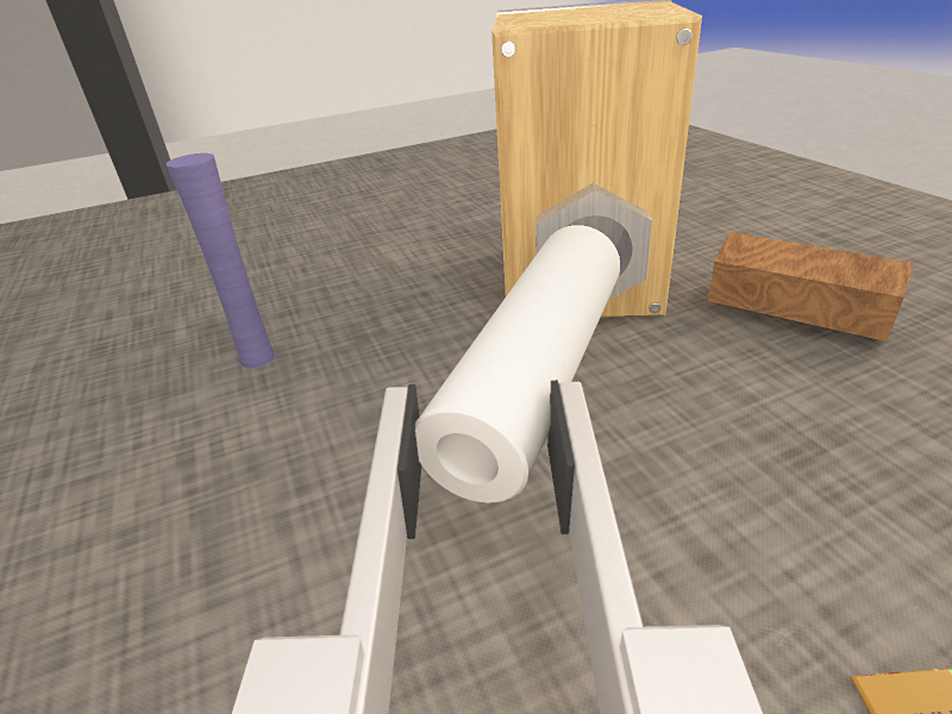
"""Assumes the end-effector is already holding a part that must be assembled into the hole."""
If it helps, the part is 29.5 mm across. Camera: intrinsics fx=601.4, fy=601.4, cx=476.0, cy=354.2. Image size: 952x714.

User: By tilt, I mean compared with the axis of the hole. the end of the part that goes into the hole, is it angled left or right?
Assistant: right

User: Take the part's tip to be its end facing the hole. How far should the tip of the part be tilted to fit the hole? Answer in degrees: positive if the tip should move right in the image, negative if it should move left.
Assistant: -18°

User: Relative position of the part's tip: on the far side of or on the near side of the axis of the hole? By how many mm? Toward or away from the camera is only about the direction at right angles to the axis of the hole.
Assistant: 4 mm to the near side

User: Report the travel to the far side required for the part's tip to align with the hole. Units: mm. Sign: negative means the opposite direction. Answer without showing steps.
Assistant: +4

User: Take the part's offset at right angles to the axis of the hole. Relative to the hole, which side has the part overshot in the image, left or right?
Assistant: Left

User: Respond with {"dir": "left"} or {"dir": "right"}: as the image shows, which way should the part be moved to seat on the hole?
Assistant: {"dir": "right"}
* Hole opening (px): (592, 252)
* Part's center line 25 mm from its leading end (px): (561, 295)
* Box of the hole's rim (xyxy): [553, 215, 632, 287]
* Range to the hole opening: 24.2 cm
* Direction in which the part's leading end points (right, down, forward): [0.38, -0.54, 0.75]
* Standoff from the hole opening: 15 mm
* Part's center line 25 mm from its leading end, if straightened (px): (584, 296)
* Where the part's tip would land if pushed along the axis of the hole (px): (576, 245)
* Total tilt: 18°
